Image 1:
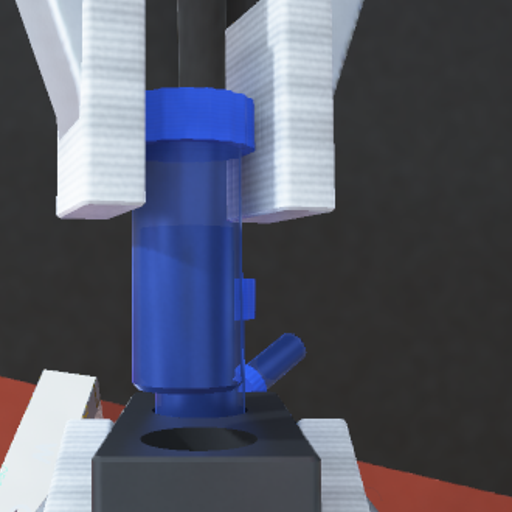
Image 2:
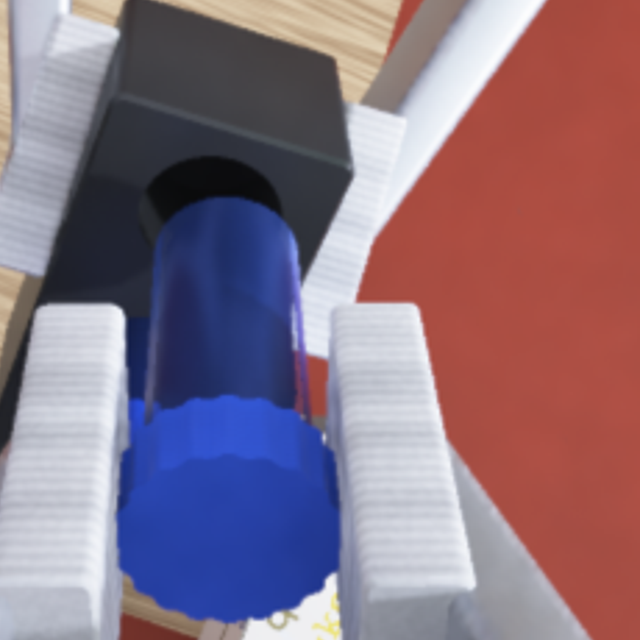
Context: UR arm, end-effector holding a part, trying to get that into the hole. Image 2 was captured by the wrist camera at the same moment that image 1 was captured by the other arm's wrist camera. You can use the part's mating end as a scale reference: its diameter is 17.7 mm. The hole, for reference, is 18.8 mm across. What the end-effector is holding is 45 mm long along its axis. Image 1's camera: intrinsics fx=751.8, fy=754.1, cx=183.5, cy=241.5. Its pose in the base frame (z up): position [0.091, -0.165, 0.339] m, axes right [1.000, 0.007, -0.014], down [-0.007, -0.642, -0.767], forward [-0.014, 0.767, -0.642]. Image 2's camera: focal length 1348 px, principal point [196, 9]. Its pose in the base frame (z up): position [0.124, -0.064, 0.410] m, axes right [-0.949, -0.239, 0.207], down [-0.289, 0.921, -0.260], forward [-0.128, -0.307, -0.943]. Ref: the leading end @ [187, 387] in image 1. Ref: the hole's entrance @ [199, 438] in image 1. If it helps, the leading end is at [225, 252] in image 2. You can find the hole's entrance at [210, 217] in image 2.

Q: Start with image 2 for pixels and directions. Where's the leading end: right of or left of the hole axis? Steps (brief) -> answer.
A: Leading end at [225, 252], hole at [210, 217]
Gap along the axis ≈ 8.2 mm
Pushed straight in, it lands at [225, 214]
Its miss has a component of 15.1 px right
Scale that way ≈ 7.69 px/mm
Offset = 15.1 / 7.69 = 2.0 mm
=> right
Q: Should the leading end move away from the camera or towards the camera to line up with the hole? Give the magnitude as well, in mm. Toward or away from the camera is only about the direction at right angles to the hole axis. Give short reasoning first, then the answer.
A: Image 2: leading end at [225, 252], hole at [210, 217]
Image 1: leading end at [187, 387], hole at [199, 438]
Let g be the gap along the axis, d the offset away from image 2's camera, and s the offset to the right in image 2
s ≈ 2.0 mm
In image 2 it looks 4.3 mm out along the axis: 0.57 g + 0.82 d - 0.01 s = 4.3
In image 1 it looks 7.8 mm out along the axis: 0.98 g + 0.19 d - 0.06 s = 7.8
Solving: g = 8.2 mm, d = -0.4 mm
=> 0.4 mm away
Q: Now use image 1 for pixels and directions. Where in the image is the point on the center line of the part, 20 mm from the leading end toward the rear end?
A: [187, 261]
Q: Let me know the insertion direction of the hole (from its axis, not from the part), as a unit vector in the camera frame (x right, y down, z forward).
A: [0.01, 1.00, -0.06]
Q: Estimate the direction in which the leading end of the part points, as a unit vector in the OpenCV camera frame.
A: [0.01, 1.00, -0.06]
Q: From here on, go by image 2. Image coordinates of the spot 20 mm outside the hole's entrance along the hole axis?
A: [209, 316]
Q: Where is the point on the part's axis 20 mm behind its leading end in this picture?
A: [227, 360]
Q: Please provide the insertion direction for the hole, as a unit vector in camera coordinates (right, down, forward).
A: [0.01, -0.44, 0.90]
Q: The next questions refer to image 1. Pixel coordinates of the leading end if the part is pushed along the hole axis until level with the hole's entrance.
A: [188, 439]
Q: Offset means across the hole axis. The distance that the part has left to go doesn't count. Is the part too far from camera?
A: No
